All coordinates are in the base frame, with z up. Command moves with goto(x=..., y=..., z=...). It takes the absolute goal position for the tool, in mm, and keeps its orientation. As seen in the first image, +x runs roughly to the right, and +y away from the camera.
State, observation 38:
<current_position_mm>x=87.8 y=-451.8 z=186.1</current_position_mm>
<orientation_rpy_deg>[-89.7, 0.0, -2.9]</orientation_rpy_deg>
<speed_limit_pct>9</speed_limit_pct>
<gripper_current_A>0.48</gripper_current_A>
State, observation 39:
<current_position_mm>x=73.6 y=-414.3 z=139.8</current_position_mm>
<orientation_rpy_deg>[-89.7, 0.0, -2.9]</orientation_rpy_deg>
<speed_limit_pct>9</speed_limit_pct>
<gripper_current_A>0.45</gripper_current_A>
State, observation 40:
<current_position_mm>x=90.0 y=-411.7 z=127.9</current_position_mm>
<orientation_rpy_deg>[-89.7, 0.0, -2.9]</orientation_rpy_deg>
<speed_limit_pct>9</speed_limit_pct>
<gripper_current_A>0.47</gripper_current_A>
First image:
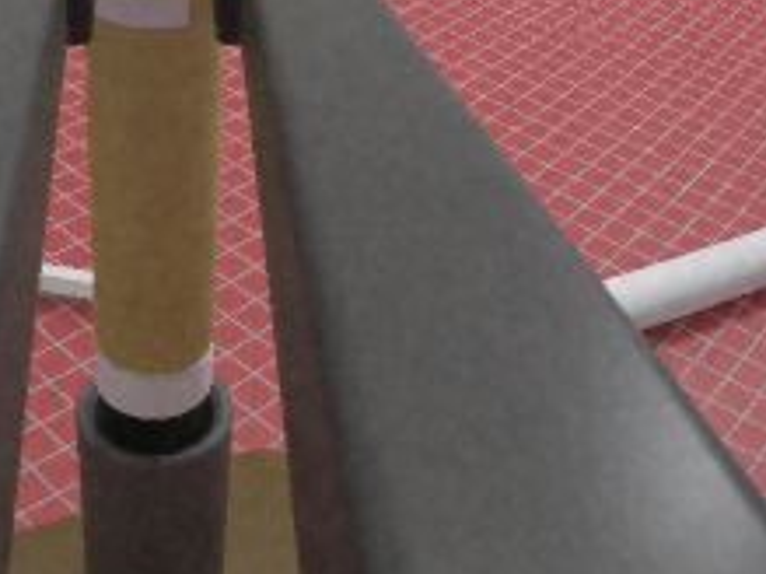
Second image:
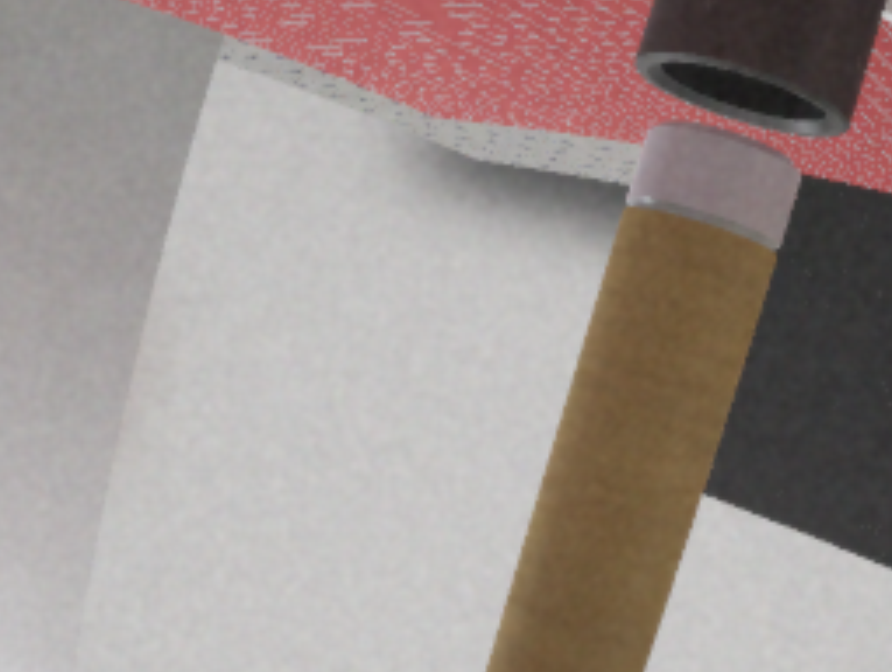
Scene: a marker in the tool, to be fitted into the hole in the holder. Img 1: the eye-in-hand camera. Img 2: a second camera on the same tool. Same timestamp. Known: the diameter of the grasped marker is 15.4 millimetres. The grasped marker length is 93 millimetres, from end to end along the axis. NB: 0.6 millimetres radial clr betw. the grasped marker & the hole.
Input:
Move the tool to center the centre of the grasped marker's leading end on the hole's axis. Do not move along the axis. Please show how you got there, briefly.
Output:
Now at x=90.0 y=-411.7 z=127.9
Move by x=0.1 y=0.1 z=0.0
x: 90.0 + 0.1 = 90.1
y: -411.7 + 0.1 = -411.6
z: 127.9 + 0.0 = 127.9
So: goto(x=90.1, y=-411.6, z=127.9)
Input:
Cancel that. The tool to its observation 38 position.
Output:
goto(x=87.8, y=-451.8, z=186.1)
